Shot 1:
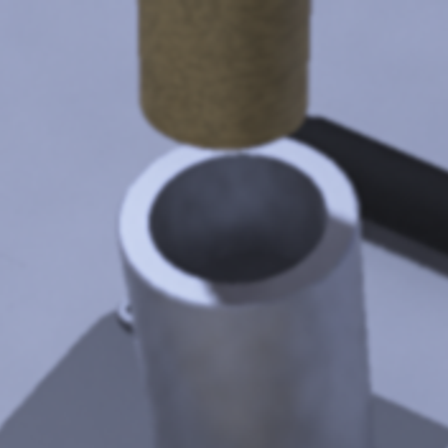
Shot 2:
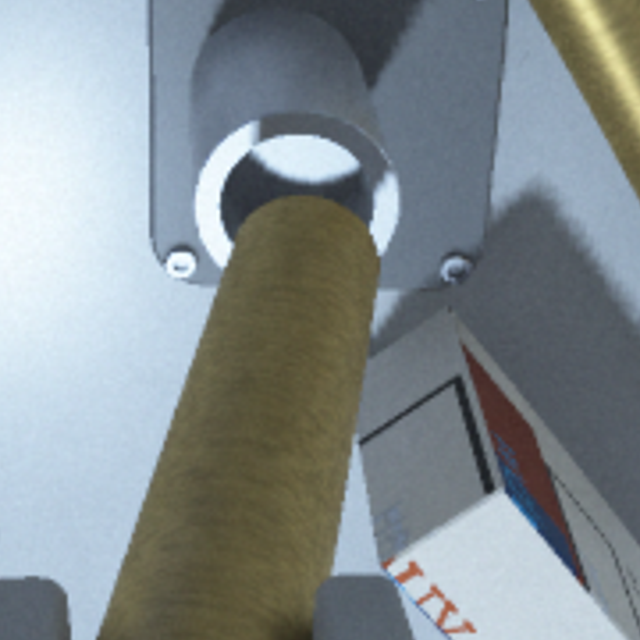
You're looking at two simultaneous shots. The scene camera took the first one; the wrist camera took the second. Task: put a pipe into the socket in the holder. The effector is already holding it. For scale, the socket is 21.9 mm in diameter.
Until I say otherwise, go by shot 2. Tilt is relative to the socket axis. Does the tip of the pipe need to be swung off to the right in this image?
No.
